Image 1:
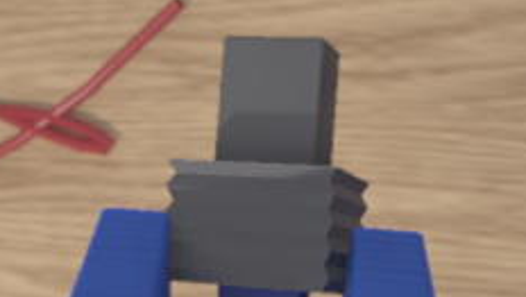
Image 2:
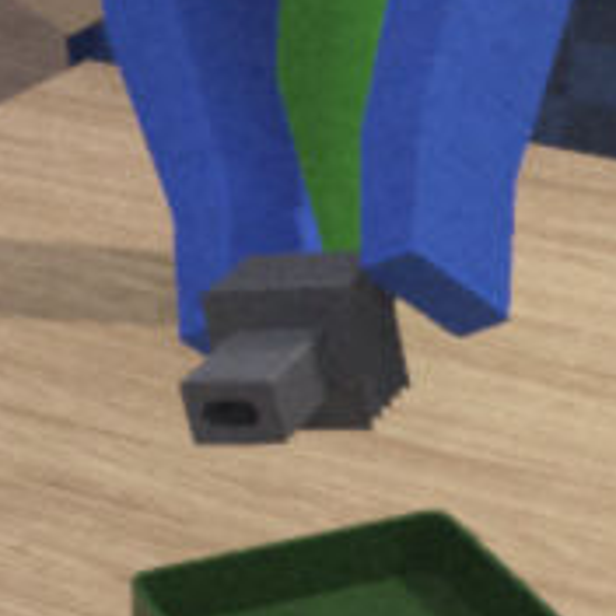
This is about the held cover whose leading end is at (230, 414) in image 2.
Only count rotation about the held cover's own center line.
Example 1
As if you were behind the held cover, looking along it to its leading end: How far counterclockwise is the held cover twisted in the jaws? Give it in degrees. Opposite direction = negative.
16
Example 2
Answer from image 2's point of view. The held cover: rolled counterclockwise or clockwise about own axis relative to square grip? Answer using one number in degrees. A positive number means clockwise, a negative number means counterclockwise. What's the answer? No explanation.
16
